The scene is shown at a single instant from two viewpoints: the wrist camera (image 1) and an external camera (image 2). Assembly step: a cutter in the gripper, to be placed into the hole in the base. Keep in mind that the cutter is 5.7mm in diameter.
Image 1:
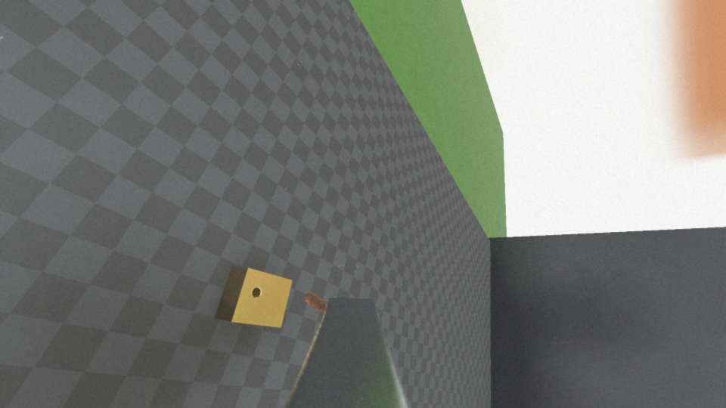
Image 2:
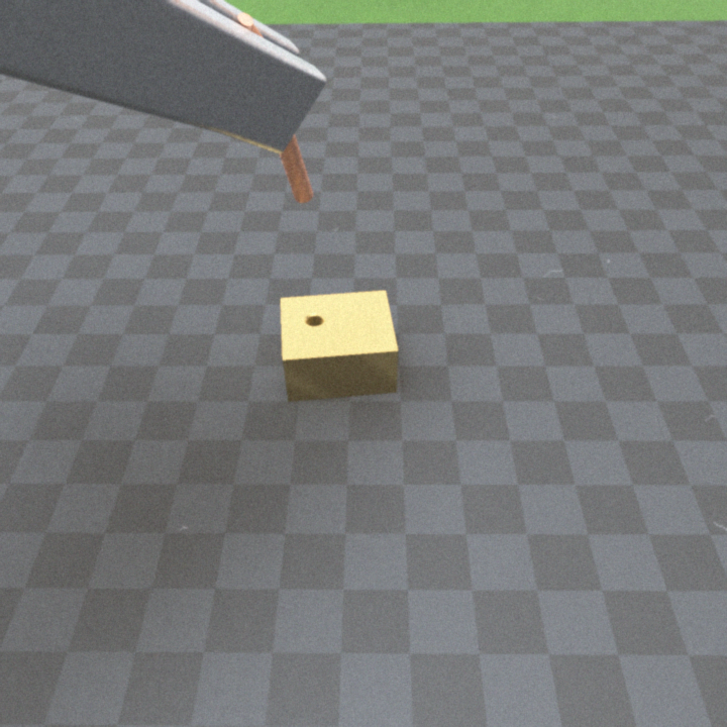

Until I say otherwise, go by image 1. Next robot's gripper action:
Swing the cutter's back end 16° toward the top of the picture and 12° away from the viewer, pivoting on its leading end. Shift the cutter 0.7 mm toward the bottom of the picture. Then slide it straight in.
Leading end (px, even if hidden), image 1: (308, 296)
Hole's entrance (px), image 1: (257, 292)
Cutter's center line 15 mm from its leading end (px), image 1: (322, 306)
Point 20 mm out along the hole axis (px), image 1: (276, 294)
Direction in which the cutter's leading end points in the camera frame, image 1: [-0.63, -0.08, 0.78]
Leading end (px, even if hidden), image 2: (304, 196)
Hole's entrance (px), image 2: (314, 319)
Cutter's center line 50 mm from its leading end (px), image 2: (256, 53)
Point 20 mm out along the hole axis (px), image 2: (311, 272)
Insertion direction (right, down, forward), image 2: [0.01, 0.72, 0.69]
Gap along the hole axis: 47.3 mm
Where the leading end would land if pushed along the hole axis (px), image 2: (313, 318)
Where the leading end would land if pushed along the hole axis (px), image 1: (257, 291)

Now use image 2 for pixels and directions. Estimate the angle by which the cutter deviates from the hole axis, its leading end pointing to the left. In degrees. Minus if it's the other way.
-10
